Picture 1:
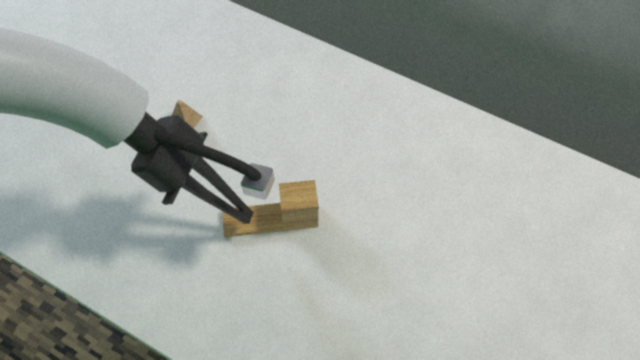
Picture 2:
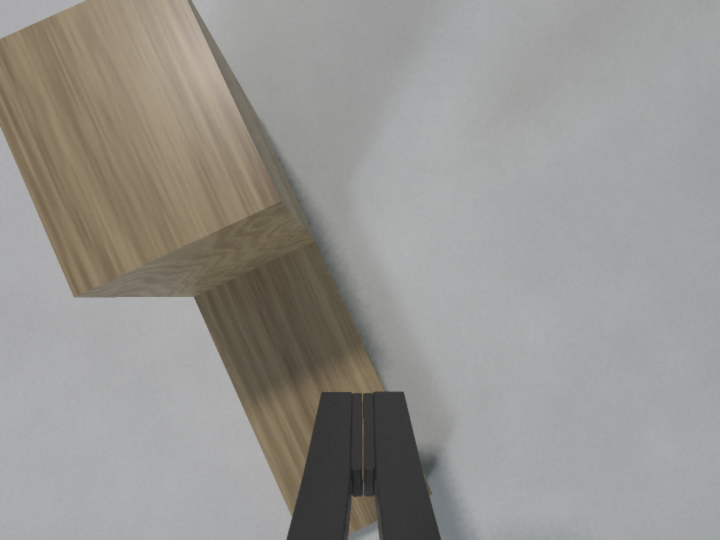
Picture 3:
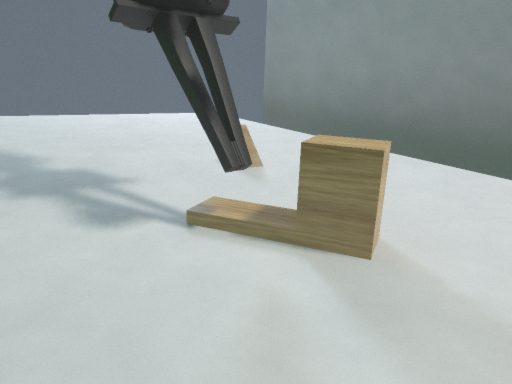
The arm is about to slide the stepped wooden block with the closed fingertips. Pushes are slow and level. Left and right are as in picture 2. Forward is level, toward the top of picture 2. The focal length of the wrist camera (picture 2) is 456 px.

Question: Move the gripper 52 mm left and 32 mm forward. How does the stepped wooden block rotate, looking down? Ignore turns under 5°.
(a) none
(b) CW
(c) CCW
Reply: b

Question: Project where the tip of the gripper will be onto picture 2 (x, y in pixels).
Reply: [136, 263]

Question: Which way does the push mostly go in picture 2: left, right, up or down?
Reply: left

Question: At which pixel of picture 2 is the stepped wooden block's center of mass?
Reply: [221, 227]

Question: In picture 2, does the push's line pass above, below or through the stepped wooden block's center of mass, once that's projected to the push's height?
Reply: Below it

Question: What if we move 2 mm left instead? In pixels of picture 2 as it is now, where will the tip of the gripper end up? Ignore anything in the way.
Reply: [352, 406]

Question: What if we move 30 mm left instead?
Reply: [230, 406]
